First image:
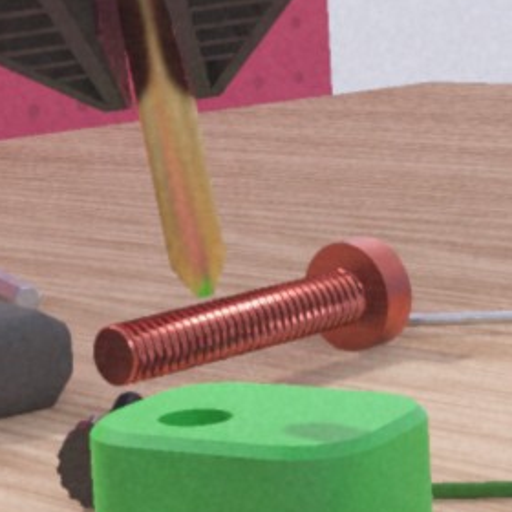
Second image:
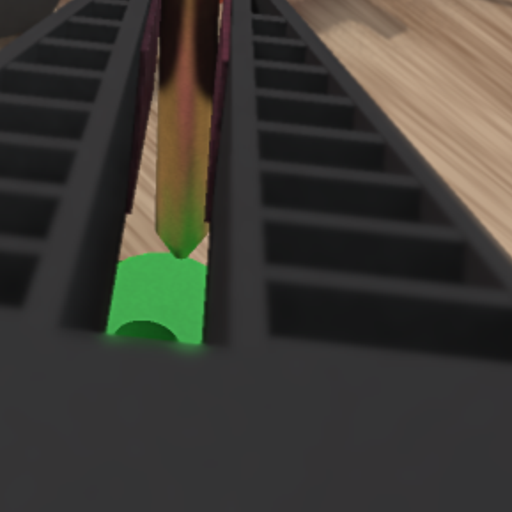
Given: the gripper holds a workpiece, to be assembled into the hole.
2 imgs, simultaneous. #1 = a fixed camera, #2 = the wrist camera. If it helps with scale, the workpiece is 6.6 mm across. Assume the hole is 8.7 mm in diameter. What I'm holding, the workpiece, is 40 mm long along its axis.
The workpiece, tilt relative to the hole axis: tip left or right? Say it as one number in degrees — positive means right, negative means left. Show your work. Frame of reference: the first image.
Tip at (205, 295)
30 mm back along its center line: (152, 38)
If it were straight, that would be at (190, 33)
The difference has a component of 37.7 px left
At about 8.85 px/mm, that's 37.7 / 8.85 = 4.3 mm
Its tail end leans asin(4.3 / 30) = 8° that way, so its tip points right
Answer: +8
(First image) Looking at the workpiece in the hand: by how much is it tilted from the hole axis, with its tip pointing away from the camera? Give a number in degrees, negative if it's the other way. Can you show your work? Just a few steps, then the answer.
If it were straight, the workpiece would be seen about 80° from end-on
It's seen about 84° from end-on
Its tail end leans 84 - 80 = 4° farther from the camera, so its tip points closer to the camera
Answer: -4
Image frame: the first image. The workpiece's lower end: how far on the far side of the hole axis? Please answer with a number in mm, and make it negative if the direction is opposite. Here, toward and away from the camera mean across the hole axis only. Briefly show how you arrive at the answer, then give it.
The first image: tip at (205, 295), hole at (195, 417)
The second image: tip at (180, 254), hole at (146, 345)
Let g be the gap along the axis, d the offset away from the first image's camera, and s the offset to the right in the first image
s ≈ 1.9 mm
In the first image it looks 13.7 mm out along the axis: 0.97 g + 0.23 d = 13.7
In the second image it looks 11.6 mm out along the axis: 0.71 g + 0.7 d + 0.07 s = 11.6
Solving: g = 13.5 mm, d = 2.7 mm
Answer: +2.7
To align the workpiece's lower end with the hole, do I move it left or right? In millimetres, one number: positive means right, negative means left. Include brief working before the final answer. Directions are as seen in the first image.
Tip at (205, 295), hole at (195, 417)
Gap along the axis ≈ 13.5 mm
Pushed straight in, it lands at (212, 411)
Its miss has a component of 16.9 px right
Scale that way ≈ 8.74 px/mm
Offset = 16.9 / 8.74 = 1.9 mm
Answer: -1.9
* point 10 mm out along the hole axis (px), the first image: (190, 331)
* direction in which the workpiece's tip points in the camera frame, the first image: [0.20, 0.98, 0.06]
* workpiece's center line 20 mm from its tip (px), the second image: (185, 115)
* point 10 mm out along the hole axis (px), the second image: (159, 287)
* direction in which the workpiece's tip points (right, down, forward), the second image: [-0.02, 0.87, 0.50]
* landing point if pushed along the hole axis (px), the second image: (163, 332)
